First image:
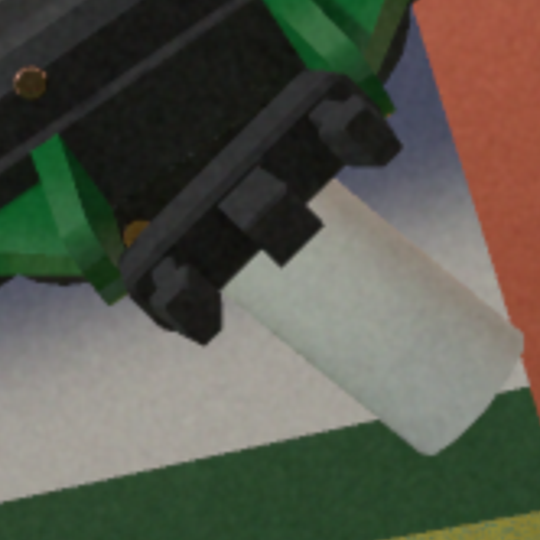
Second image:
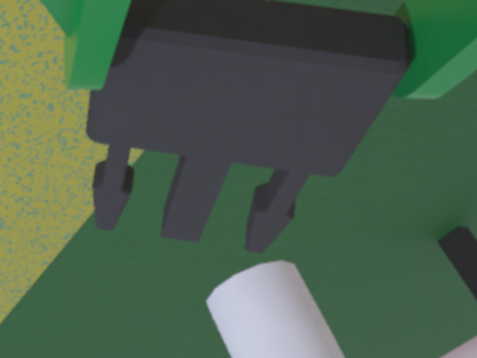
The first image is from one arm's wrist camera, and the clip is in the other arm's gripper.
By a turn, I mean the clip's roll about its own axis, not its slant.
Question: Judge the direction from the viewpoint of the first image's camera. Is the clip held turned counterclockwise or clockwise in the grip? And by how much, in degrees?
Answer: 10° counterclockwise
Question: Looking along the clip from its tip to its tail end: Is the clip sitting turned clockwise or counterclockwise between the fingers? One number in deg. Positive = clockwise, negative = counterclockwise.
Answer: -10
